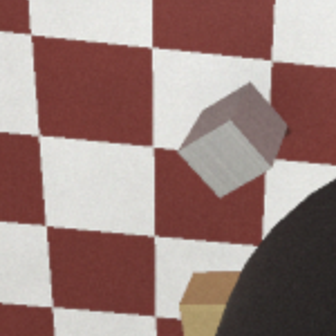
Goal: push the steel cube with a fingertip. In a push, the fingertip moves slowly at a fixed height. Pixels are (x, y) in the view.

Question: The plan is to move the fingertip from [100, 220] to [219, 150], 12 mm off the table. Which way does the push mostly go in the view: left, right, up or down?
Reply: right

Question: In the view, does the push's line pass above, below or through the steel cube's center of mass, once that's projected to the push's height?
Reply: Through it

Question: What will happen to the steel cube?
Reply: It slides along with almost no turn.
